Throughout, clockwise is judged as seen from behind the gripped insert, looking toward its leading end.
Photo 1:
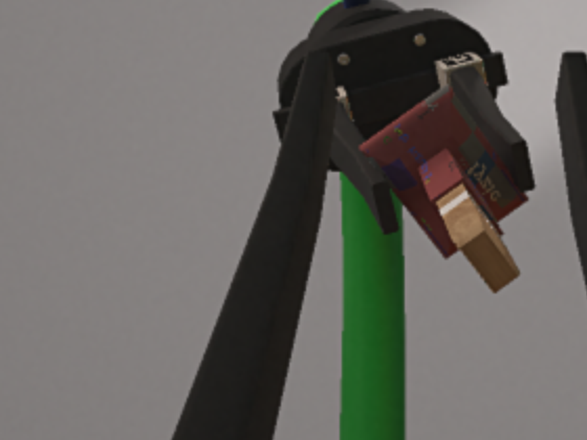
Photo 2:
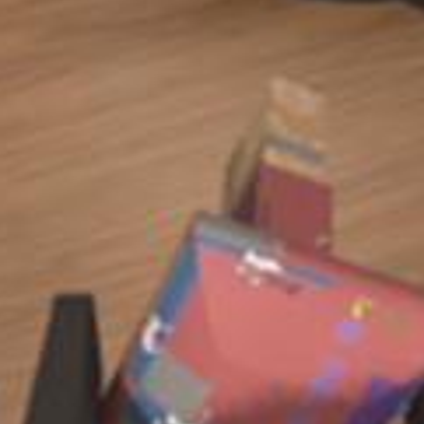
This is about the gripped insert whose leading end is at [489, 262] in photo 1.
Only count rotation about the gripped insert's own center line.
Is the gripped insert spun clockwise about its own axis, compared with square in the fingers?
yes
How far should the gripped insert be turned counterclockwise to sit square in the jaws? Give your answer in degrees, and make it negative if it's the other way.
22
